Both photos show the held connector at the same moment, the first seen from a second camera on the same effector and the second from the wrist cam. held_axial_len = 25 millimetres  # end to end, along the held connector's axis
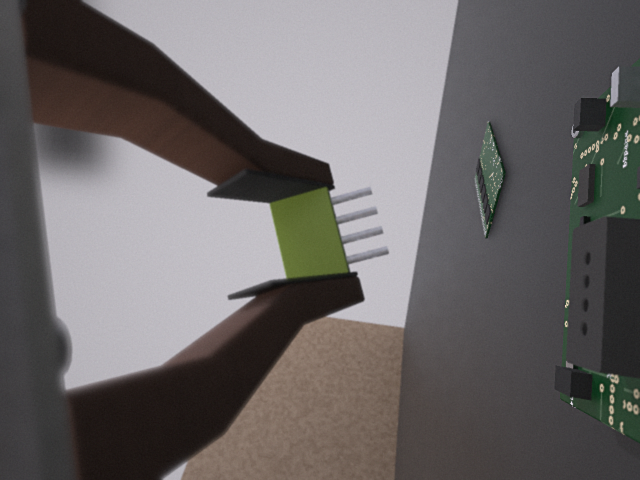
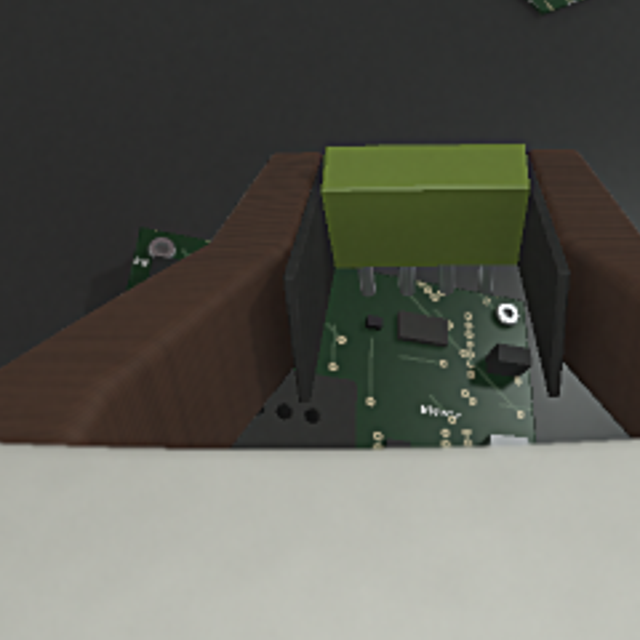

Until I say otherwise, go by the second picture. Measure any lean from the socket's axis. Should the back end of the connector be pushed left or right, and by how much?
Right, 21°

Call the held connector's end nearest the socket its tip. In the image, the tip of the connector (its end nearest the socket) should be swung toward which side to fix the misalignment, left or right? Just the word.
left

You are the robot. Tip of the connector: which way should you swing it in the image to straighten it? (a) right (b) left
b

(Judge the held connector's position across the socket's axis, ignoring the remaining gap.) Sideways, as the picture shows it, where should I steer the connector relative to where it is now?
Further left

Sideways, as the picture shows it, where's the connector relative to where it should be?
Too far right
